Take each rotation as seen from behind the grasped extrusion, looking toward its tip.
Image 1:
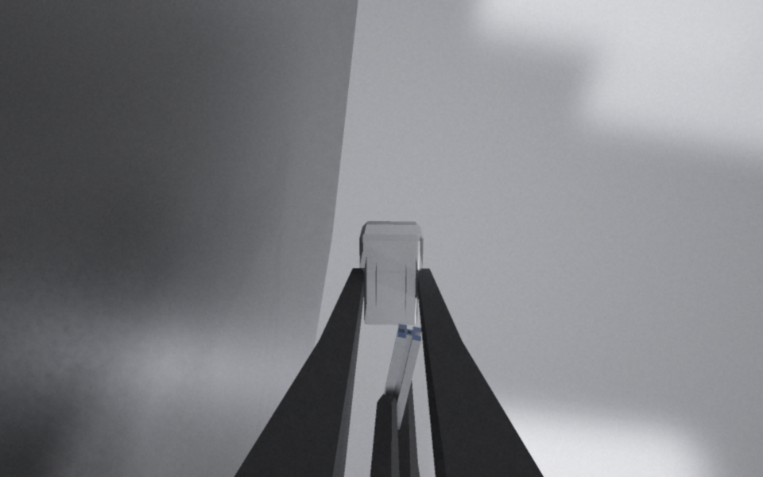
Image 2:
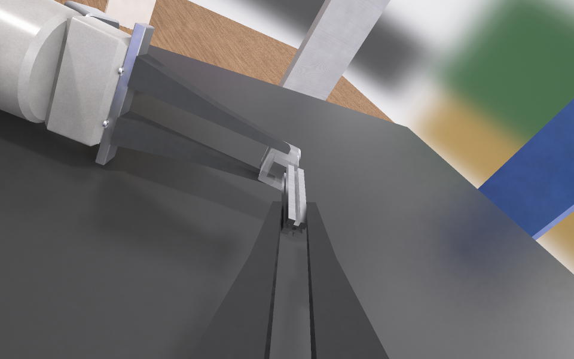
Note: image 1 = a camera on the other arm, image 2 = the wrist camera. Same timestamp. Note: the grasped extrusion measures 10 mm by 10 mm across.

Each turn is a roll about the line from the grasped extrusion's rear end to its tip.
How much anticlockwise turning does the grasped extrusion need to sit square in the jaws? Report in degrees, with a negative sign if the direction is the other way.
22
